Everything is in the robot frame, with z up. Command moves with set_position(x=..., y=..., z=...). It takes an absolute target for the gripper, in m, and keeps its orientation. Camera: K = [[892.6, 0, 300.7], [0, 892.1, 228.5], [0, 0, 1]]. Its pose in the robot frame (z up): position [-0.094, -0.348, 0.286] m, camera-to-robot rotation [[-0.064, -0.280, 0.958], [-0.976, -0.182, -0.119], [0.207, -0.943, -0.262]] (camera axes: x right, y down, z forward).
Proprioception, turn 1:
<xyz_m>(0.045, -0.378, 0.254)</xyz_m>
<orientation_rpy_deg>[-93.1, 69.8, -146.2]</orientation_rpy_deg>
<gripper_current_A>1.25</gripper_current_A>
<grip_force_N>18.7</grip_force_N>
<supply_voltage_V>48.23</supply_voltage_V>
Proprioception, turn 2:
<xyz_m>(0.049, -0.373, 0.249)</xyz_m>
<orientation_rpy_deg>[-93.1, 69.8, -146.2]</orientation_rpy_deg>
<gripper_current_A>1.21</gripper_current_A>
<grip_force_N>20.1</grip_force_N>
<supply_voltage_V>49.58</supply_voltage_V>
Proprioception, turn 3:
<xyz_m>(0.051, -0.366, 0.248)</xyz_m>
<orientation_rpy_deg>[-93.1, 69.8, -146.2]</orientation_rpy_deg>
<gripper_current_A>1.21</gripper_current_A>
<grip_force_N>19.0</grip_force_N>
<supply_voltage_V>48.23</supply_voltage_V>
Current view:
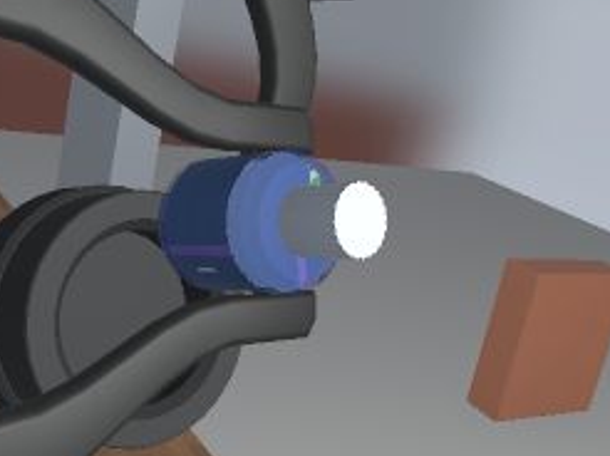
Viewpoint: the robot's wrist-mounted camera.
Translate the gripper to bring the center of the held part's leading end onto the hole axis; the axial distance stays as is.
set_position(x=0.043, y=-0.366, z=0.232)
